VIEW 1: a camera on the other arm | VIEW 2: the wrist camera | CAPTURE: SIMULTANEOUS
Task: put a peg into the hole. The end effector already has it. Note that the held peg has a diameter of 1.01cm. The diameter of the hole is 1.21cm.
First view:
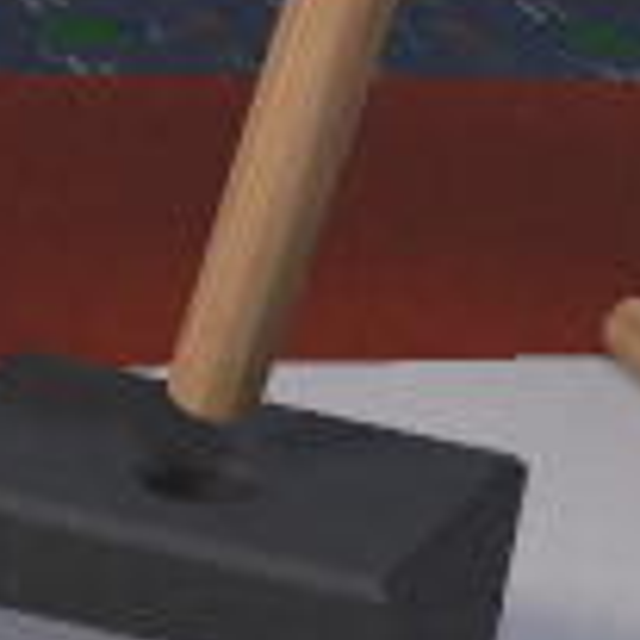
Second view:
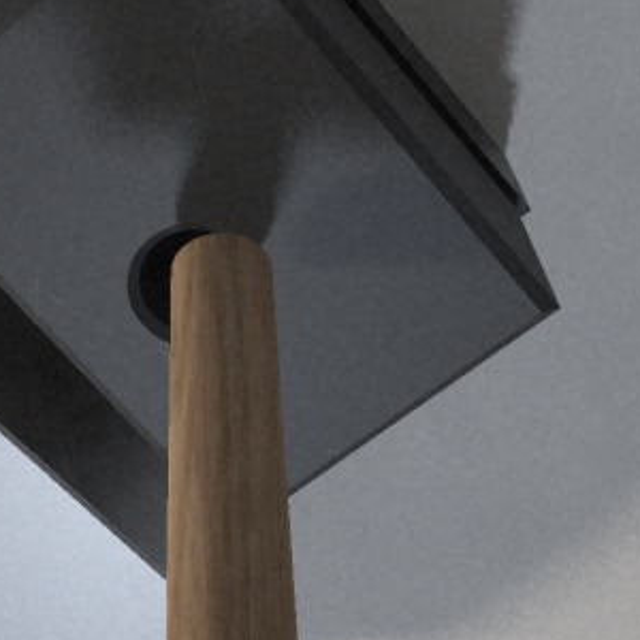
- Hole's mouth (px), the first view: (201, 478)
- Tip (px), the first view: (212, 393)
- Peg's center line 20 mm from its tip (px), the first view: (268, 222)
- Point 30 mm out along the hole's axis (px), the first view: (238, 185)
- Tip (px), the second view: (221, 272)
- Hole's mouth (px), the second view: (195, 286)
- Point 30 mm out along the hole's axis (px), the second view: (183, 431)
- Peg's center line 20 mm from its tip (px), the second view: (225, 417)
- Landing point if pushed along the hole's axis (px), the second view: (223, 244)
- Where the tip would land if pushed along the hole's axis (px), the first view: (204, 459)

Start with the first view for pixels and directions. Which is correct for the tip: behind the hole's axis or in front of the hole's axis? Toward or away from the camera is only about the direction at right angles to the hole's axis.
Behind

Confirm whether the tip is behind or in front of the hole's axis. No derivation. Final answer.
Behind

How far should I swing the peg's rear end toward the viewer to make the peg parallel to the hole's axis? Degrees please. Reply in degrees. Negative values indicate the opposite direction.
-13

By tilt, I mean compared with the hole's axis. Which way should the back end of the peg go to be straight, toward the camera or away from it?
Away from the camera, by 13°.

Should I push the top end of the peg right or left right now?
Left

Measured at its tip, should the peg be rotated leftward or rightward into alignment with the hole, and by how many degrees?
Rightward, 10°

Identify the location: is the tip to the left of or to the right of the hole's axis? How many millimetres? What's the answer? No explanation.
0.1 mm right

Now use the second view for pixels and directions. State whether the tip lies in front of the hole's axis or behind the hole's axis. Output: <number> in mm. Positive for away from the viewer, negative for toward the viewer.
-5.0

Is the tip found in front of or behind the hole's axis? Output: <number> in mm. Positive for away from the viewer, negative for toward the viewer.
-5.0
